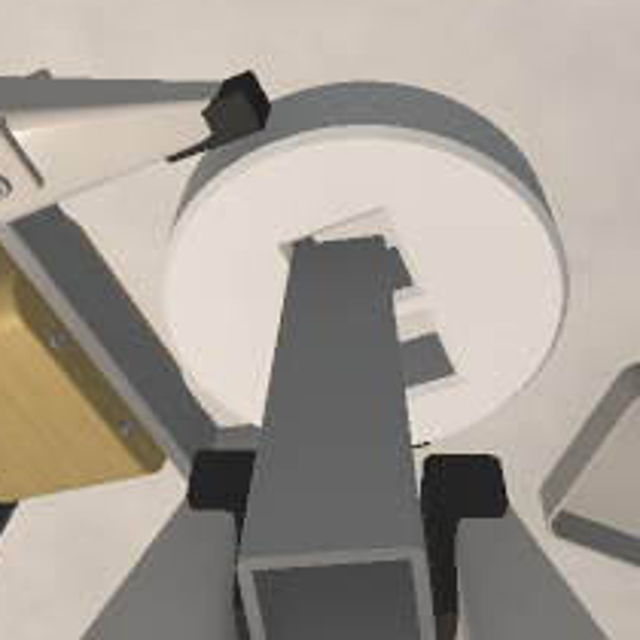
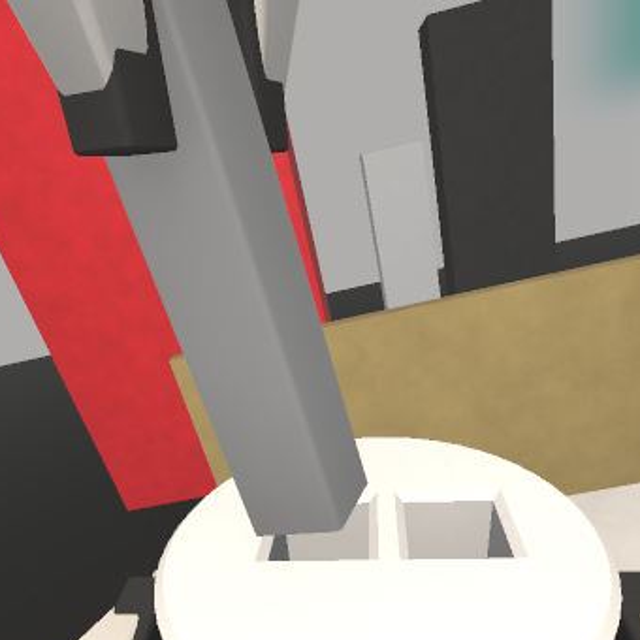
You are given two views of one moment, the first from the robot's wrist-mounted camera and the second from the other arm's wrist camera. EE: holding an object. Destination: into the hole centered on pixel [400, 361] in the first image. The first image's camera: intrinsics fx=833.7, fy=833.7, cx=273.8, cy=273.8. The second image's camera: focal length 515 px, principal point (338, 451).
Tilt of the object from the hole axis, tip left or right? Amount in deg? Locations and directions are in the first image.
1 degree left

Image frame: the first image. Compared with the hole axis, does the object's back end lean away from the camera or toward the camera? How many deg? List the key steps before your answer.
If it were straight, the object would be seen about 36° from end-on
It's seen about 22° from end-on
Its back end leans 36 - 22 = 14° toward the camera, so its tip points away from the camera
=> 14 degrees toward

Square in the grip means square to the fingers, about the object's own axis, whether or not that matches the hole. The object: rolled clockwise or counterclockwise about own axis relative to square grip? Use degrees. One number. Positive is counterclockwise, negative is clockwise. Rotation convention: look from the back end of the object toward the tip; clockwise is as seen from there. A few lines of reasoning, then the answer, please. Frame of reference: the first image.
Across its tip, its midline runs from (298, 288) to (390, 277)
Square in the fingers, that would run from (297, 282) to (390, 283)
So it's rolled about 7° counterclockwise
=> +7

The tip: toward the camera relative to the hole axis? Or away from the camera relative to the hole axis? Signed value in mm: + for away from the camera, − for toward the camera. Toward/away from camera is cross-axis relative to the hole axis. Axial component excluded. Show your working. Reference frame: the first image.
The first image: tip at (343, 283), hole at (400, 361)
The second image: tip at (313, 507), hole at (454, 520)
Let g be the gap along the axis, d the offset away from the first image's camera, and s the offset to the right in the first image
s ≈ -12.0 mm
In the first image it looks -17.6 mm out along the axis: 0.67 g + 0.74 d + 0.03 s = -17.6
In the second image it looks 0.3 mm out along the axis: 0.81 g - 0.1 d + 0.58 s = 0.3
Solving: g = 5.5 mm, d = -28.3 mm
=> -28.3

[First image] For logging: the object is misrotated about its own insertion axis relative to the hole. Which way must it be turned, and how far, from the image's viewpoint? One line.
counterclockwise 15 degrees

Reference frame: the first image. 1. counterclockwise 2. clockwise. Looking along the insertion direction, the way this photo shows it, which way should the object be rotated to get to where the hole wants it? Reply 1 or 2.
1
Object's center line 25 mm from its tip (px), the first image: (343, 333)
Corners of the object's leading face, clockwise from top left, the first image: (291, 245), (384, 233), (395, 319), (304, 329)
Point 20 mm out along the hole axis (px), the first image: (404, 422)
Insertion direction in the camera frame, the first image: [0.07, -0.58, 0.81]
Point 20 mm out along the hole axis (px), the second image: (459, 439)
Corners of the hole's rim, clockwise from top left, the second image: (403, 495), (493, 493), (516, 551), (409, 553)
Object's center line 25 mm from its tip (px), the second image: (276, 399)
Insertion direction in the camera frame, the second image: [0.06, 0.88, 0.48]
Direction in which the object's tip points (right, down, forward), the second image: [0.28, 0.89, 0.36]
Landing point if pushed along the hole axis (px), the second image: (315, 528)
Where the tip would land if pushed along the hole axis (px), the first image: (343, 268)
